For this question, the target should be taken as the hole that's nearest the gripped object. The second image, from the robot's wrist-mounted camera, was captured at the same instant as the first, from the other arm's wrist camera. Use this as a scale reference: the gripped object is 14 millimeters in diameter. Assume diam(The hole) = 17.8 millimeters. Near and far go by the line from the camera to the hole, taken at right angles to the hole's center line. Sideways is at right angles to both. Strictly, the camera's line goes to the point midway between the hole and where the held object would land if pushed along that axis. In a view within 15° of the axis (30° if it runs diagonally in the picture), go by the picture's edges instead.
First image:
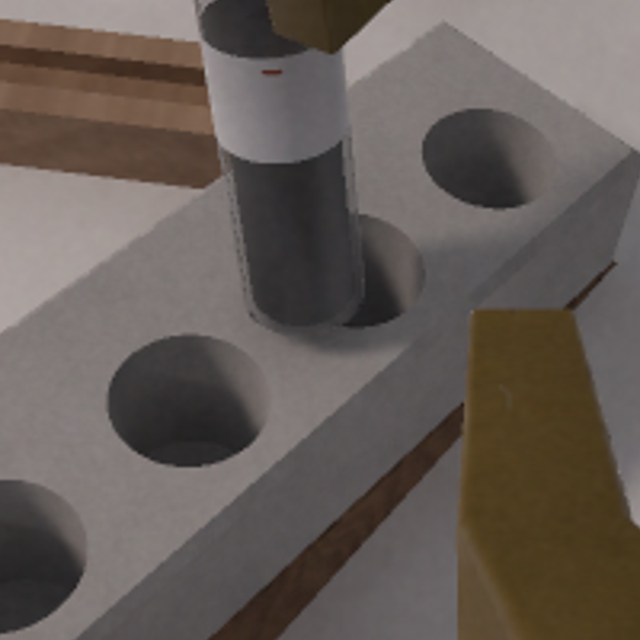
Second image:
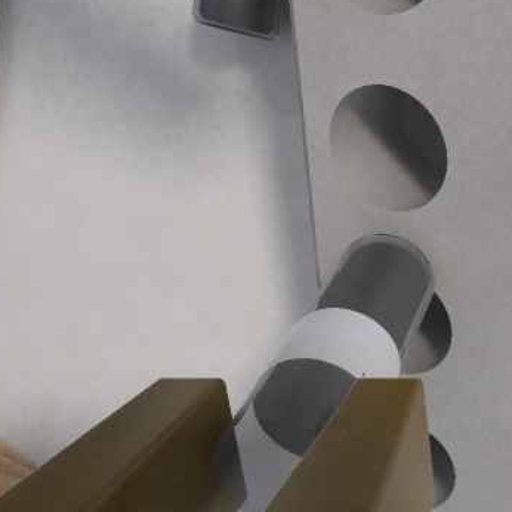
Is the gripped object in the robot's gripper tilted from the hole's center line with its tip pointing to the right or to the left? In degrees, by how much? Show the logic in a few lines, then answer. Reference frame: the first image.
Tip at [305, 300]
30 mm back along its center line: [277, 81]
If it were straight, that would be at [320, 116]
The difference has a component of 47.5 px to the left
At about 9.96 px/mm, that's 47.5 / 9.96 = 4.8 mm
Its tail end leans asin(4.8 / 30) = 9° that way, so its tip points to the right
So: 9° right
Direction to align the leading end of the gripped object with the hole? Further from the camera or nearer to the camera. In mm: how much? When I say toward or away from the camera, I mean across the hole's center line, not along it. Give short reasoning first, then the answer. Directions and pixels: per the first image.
The first image: tip at [305, 300], hole at [351, 268]
The second image: tip at [388, 275], hole at [397, 322]
Let g be the gap along the axis, d the offset away from the first image's camera, and s the offset to the right in the first image
s ≈ -5.0 mm
In the first image it looks -4.3 mm out along the axis: 0.64 g + 0.77 d + 0.02 s = -4.3
In the second image it looks -5.9 mm across the axis (down is positive): 0.99 d - 0.15 s = -5.9
Solving: g = 1.5 mm, d = -6.7 mm
So: 6.7 mm further
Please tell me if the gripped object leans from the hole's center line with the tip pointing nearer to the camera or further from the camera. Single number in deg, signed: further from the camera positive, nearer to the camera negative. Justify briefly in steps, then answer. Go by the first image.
Tip at [305, 300]
30 mm back along its center line: [277, 81]
If it were straight, that would be at [320, 116]
The difference has a component of 35.0 px further from the camera
At about 6.96 px/mm, that's 35.0 / 6.96 = 5.0 mm
Its tail end leans asin(5.0 / 30) = 10° that way, so its tip points nearer to the camera
So: -10
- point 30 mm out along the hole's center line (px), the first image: [373, 86]
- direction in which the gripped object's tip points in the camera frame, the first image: [0.00, 0.72, 0.69]
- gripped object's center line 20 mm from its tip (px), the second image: [353, 339]
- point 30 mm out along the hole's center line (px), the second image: [292, 417]
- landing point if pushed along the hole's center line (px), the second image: [393, 271]
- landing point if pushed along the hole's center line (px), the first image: [304, 308]
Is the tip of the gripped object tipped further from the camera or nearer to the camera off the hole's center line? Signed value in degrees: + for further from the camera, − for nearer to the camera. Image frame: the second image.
8
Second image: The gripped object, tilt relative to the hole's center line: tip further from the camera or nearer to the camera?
further
